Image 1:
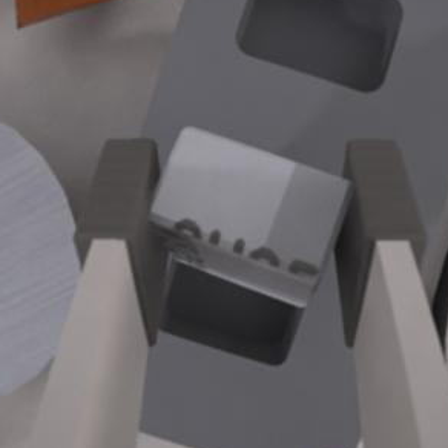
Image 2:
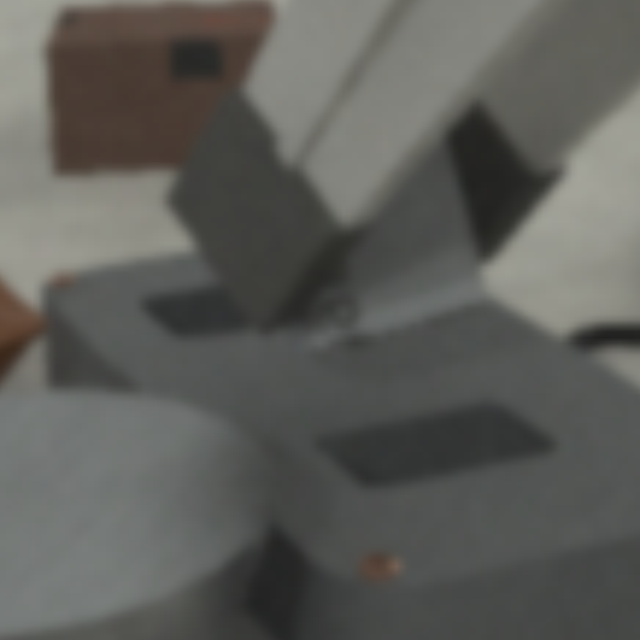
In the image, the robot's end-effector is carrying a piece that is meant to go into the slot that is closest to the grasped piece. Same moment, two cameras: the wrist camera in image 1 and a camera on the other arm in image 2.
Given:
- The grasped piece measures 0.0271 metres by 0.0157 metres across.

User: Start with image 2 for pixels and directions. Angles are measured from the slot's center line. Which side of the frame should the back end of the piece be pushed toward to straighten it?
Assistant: Right
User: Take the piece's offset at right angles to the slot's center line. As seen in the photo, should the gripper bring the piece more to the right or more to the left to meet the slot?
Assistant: It should bring it more to the right.
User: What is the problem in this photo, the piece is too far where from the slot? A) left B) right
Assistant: A
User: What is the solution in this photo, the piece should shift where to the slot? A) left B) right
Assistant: B
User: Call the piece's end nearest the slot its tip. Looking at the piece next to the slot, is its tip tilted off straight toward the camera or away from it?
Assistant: Its tip is tilted off toward the camera.
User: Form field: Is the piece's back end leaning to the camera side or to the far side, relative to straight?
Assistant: The back end leans 14° to the far side.
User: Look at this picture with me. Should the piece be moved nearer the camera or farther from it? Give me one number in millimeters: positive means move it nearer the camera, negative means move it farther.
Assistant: +14 mm
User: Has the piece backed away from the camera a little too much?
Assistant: Yes
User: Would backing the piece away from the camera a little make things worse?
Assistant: Yes
